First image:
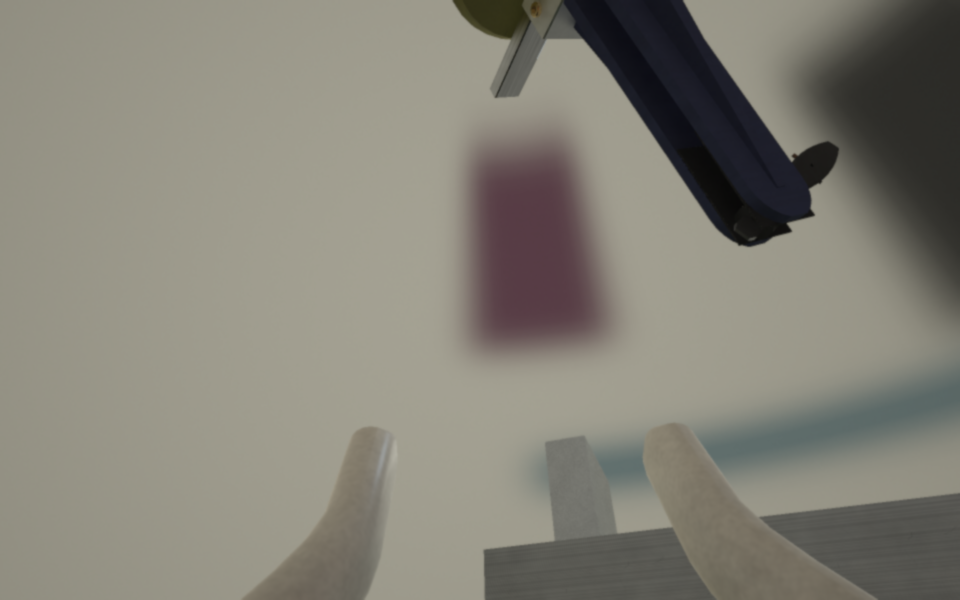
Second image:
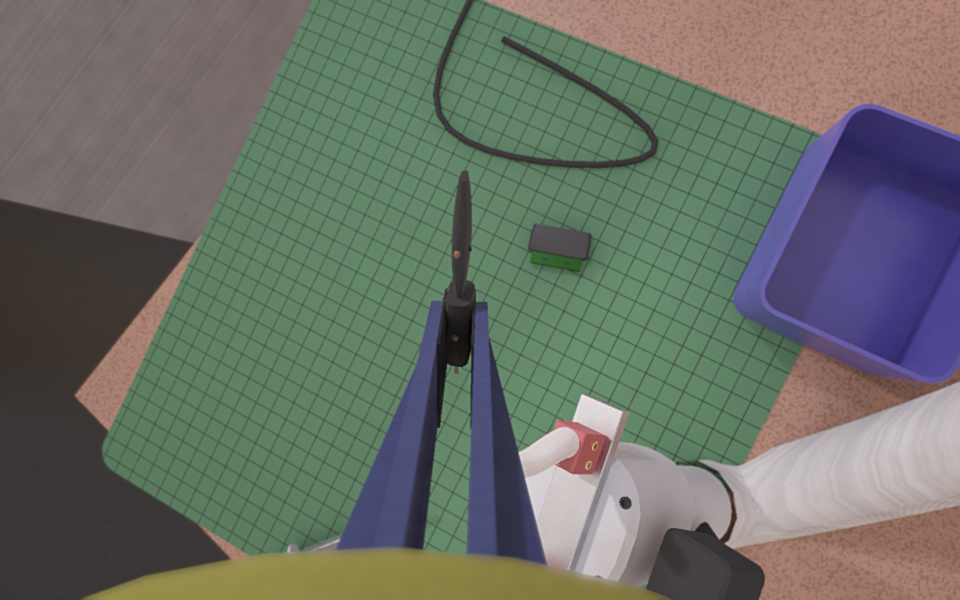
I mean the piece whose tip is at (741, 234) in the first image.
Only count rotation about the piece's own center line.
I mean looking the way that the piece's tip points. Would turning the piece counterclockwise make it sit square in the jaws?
yes

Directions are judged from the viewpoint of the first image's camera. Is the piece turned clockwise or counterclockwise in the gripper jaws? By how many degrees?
counterclockwise, 10°

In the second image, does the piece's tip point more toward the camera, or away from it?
away
